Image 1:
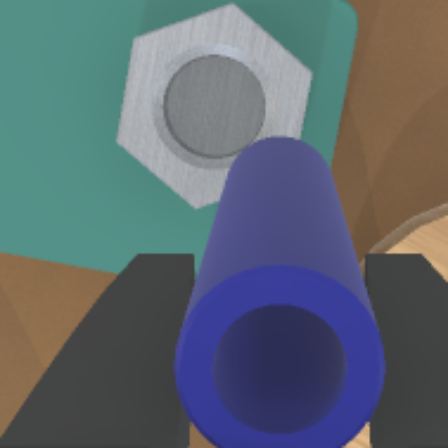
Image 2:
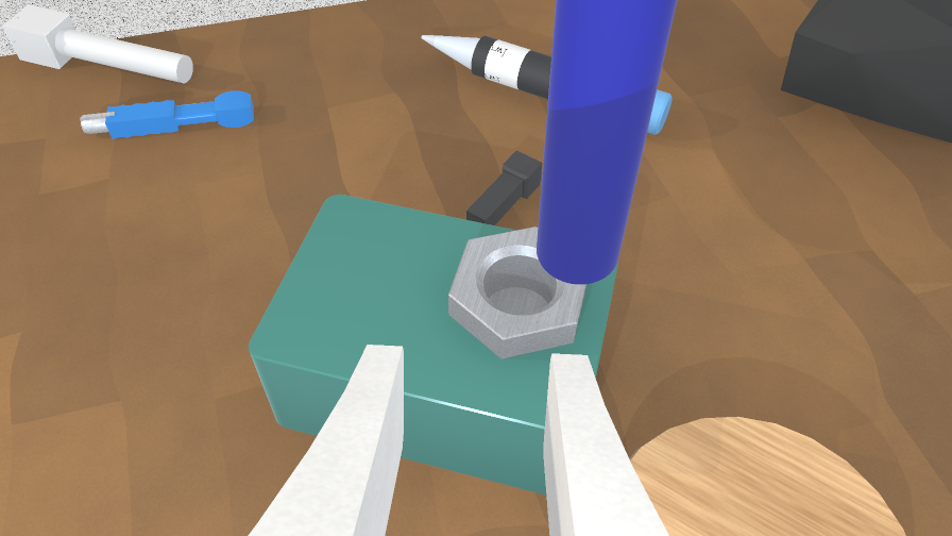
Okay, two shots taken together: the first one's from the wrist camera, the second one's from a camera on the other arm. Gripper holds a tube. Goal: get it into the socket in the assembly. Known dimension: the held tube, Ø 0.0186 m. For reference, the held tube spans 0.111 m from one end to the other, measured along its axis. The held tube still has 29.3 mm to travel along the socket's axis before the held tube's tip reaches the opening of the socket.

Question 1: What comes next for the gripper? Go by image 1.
Swing the tube's back end 4° up in the image, pivoting on its tip. Shift the tube 11.8 mm left and 13.7 mm up in the image. Then push it straight in.
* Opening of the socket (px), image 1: (214, 107)
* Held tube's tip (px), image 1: (279, 190)
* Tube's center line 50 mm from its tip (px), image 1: (279, 244)
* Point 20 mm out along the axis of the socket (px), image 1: (211, 108)
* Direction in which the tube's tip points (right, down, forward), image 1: [0.00, -0.22, 0.98]
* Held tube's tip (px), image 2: (577, 250)
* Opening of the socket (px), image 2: (520, 279)
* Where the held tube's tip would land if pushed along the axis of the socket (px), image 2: (564, 324)
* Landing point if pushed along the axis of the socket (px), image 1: (276, 179)
